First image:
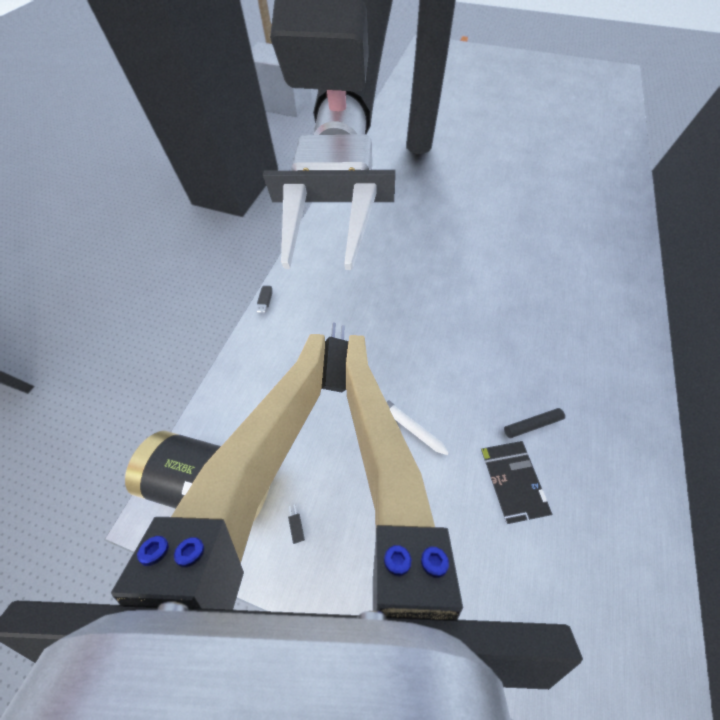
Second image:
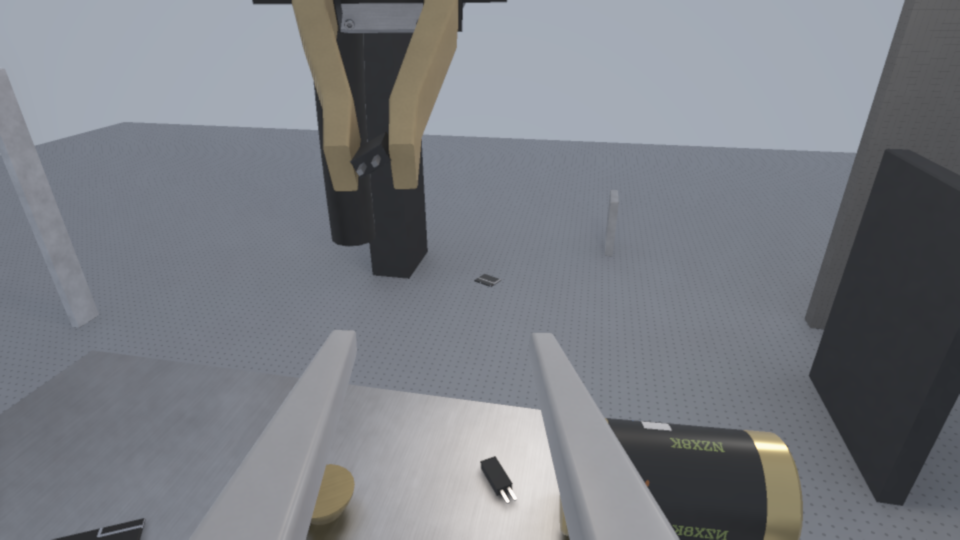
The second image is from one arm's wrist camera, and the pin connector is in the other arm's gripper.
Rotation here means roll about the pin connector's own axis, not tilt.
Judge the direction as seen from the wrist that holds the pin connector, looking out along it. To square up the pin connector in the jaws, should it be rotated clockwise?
no
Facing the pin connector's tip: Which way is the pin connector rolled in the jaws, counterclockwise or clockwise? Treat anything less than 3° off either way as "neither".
counterclockwise
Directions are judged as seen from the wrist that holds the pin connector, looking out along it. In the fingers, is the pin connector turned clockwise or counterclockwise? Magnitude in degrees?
clockwise, 28°
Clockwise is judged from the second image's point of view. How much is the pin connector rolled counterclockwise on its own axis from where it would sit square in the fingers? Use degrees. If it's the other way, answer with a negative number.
+28
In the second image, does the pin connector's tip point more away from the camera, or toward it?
toward
